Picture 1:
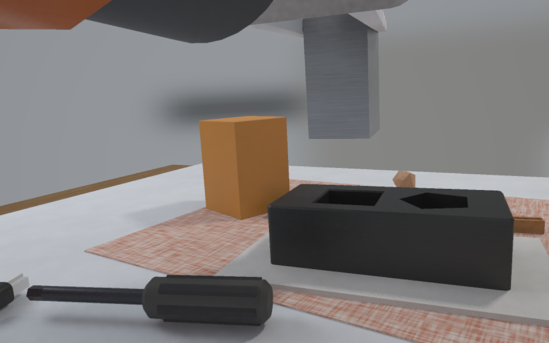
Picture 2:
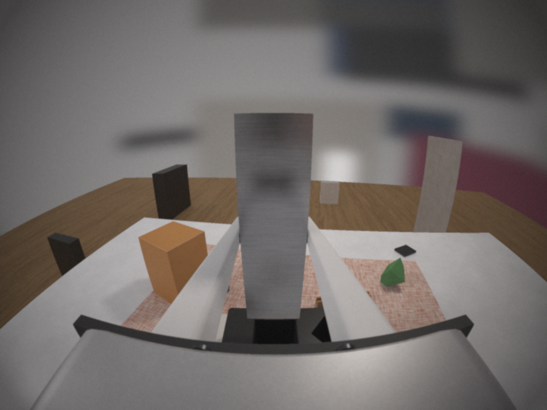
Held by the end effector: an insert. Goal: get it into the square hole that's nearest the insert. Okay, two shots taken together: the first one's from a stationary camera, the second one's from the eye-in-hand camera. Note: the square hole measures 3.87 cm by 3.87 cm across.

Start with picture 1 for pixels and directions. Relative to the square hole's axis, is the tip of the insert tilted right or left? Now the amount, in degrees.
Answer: right, 0.6°
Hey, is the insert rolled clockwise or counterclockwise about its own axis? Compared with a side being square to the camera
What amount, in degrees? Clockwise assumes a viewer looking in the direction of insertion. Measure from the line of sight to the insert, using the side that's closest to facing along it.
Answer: clockwise, 13.5°
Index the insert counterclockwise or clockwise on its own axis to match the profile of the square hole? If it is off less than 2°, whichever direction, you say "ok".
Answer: ok
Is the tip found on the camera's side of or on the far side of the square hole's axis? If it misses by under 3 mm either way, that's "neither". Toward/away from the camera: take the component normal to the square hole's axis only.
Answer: neither
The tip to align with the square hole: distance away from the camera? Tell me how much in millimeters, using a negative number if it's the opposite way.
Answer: -1
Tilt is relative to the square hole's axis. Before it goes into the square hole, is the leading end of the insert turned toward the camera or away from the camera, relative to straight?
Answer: away
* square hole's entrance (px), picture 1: (349, 196)
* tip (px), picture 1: (345, 134)
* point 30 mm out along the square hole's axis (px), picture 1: (348, 152)
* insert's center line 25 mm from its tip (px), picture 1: (344, 95)
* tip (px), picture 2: (273, 300)
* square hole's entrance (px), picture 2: (275, 334)
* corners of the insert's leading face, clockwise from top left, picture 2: (251, 285), (295, 285), (299, 318), (247, 318)
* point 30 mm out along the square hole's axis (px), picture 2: (275, 312)
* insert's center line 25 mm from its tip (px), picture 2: (273, 277)
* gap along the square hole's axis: 42 mm
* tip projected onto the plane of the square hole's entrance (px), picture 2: (273, 333)
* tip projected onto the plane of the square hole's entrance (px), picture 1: (346, 196)
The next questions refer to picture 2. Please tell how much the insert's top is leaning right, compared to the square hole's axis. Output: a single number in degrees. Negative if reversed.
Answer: 0.1
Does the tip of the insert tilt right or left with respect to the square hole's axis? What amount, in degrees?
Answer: left, 0.1°
